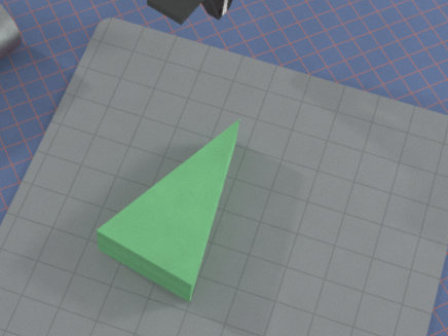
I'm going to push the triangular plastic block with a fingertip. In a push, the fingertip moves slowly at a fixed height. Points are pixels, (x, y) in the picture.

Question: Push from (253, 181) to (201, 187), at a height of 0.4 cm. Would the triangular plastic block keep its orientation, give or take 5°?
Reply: No.

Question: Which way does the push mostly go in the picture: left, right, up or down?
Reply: left
